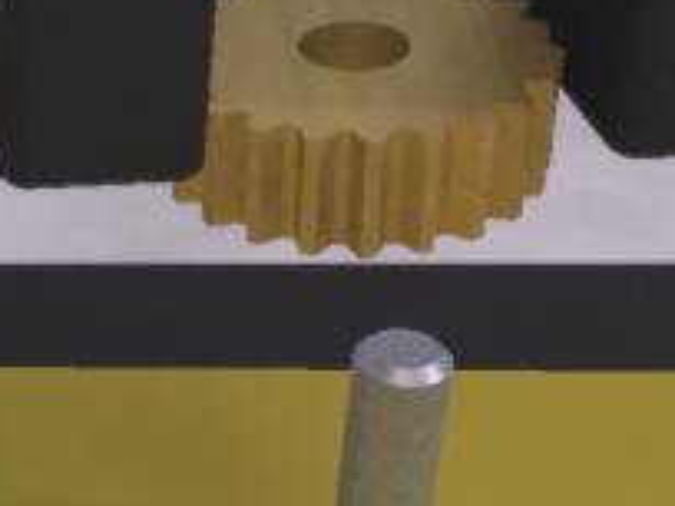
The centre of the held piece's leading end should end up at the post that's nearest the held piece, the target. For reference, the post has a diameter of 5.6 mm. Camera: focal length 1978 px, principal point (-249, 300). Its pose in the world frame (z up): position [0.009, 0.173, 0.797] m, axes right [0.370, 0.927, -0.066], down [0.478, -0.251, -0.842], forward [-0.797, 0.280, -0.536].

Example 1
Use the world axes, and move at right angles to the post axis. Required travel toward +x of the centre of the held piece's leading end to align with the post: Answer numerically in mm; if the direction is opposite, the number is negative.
5.1
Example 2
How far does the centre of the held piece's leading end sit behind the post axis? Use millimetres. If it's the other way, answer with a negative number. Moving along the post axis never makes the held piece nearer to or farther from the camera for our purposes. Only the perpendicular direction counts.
3.0
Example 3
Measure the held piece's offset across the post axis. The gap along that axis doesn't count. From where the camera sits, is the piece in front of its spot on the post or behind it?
behind
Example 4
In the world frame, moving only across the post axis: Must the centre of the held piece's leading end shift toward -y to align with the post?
No
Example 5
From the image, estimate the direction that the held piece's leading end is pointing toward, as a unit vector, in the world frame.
[0.00, 0.06, -1.00]
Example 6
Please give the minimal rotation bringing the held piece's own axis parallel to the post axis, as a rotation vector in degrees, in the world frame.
[-3, 0, 0]
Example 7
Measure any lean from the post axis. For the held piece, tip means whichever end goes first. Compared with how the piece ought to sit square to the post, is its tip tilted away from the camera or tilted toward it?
Away from the camera
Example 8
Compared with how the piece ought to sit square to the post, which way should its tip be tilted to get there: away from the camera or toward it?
Toward it
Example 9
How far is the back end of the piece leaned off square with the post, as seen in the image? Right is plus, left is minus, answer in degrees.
-3°
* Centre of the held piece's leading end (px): (348, 156)
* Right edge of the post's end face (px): (442, 352)
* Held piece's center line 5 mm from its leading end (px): (352, 78)
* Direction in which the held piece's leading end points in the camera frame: [0.12, 0.83, 0.55]
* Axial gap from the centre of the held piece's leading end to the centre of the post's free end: 10.5 mm
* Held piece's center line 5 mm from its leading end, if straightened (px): (356, 76)
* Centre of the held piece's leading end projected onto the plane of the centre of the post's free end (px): (331, 311)
